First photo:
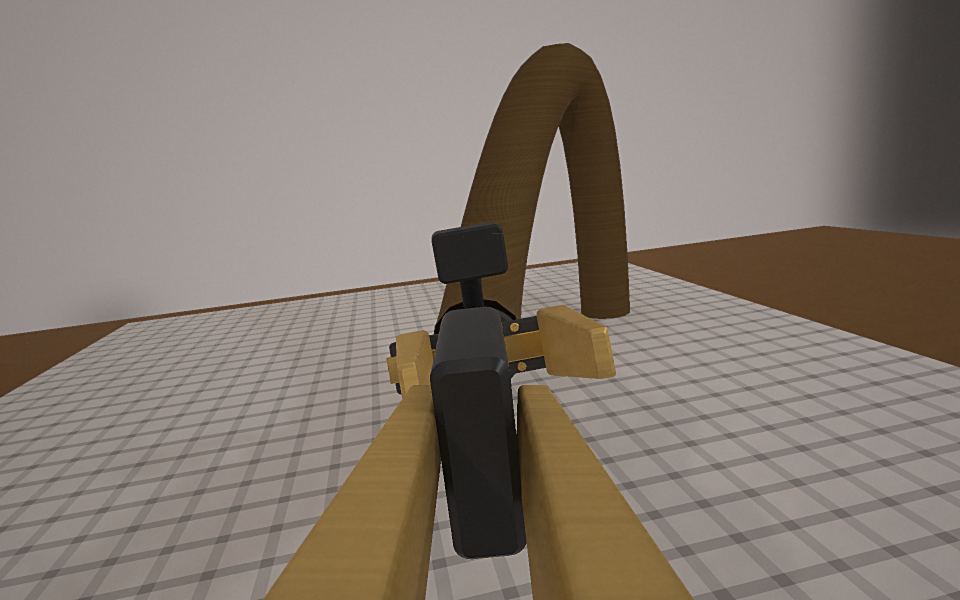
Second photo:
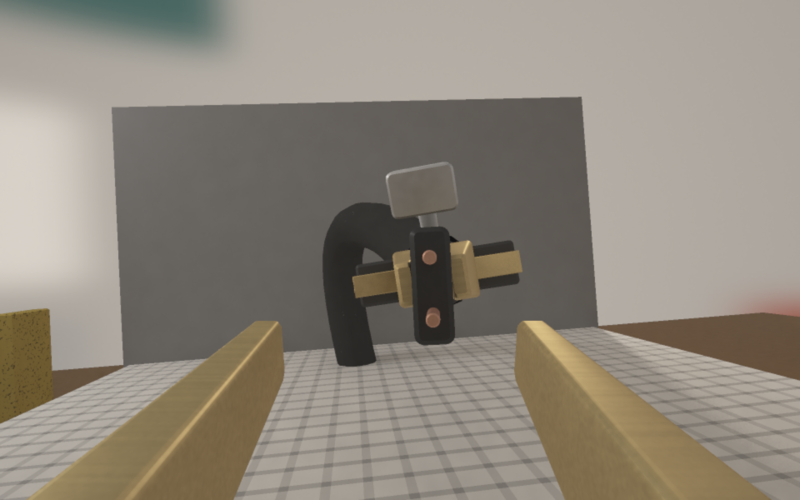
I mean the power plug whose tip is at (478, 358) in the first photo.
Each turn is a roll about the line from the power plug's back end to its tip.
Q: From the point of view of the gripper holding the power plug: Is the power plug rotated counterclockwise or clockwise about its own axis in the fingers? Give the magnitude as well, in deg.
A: Counterclockwise, 6 degrees
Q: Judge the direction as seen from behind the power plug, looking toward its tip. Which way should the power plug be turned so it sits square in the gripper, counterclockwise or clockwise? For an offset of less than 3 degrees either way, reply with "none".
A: Clockwise
